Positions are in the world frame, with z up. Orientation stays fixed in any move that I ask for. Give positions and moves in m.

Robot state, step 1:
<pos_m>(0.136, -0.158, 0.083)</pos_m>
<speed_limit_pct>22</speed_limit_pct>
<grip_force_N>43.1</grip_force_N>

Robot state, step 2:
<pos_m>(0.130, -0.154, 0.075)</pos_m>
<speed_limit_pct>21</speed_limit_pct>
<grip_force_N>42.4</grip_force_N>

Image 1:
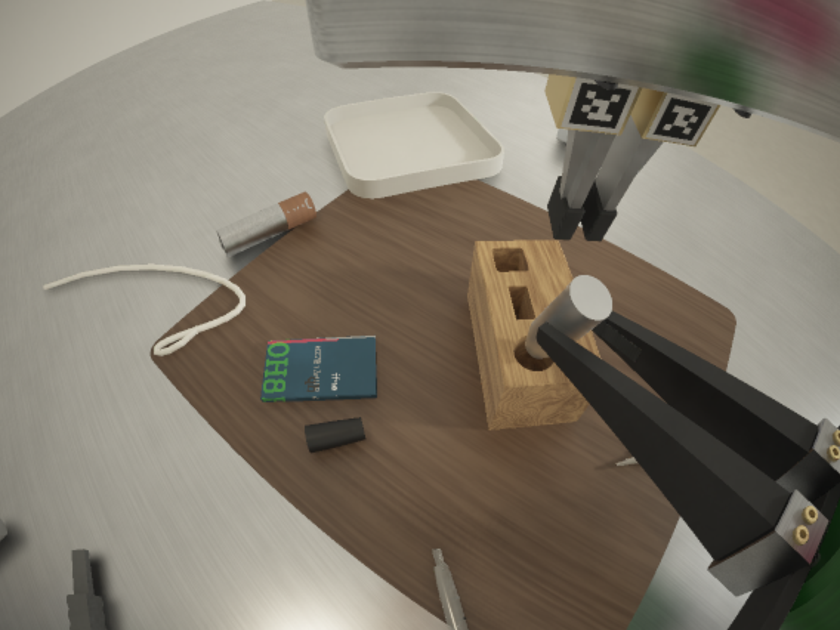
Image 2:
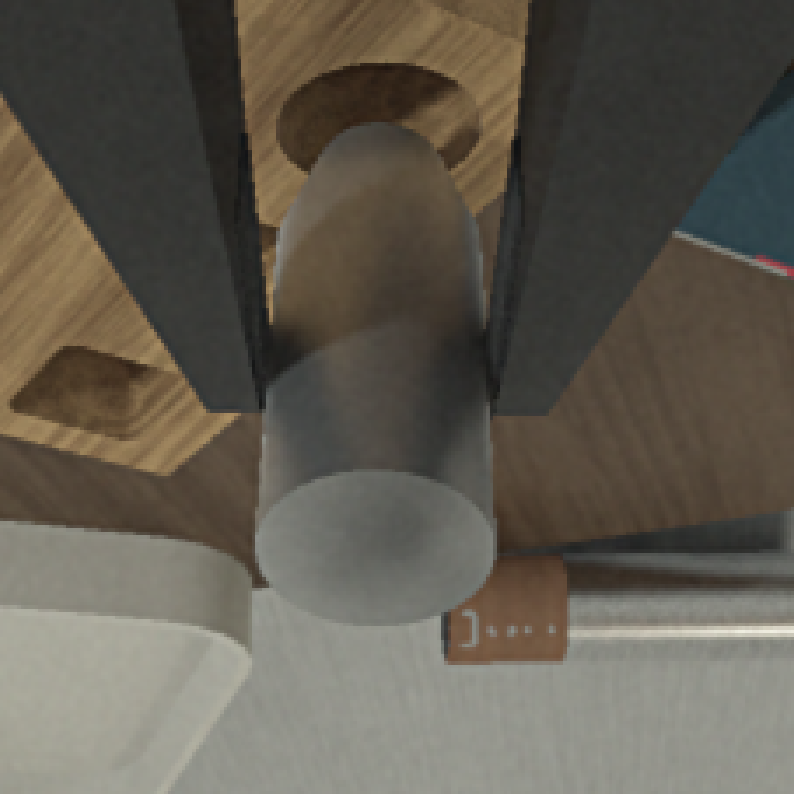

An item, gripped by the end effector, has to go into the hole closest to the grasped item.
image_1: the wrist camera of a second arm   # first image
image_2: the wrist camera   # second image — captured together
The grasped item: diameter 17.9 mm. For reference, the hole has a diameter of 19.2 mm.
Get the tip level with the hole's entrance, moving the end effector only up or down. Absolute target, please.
(0.130, -0.154, 0.070)

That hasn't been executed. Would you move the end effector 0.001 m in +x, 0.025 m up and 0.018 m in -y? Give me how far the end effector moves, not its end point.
(0.001, -0.018, 0.025)
